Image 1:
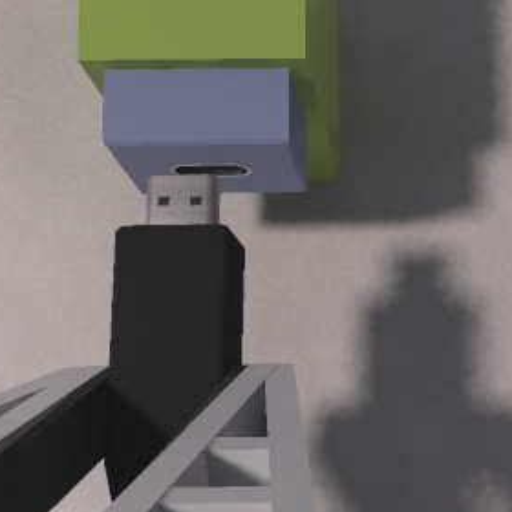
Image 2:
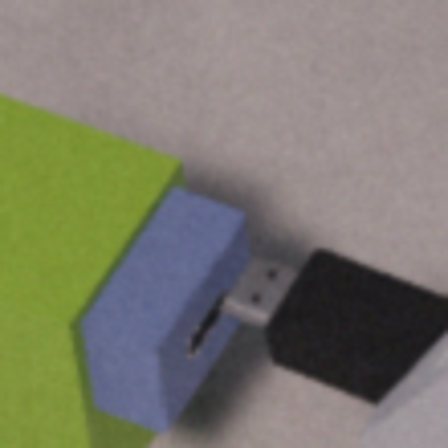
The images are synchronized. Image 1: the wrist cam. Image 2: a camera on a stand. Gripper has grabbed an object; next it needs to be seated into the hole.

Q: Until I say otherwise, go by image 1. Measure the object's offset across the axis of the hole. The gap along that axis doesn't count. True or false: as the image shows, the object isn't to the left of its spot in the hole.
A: False
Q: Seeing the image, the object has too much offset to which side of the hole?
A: The left
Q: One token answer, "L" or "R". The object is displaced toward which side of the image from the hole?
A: L
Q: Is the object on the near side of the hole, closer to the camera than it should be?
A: Yes
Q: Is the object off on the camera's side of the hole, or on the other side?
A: the camera's side
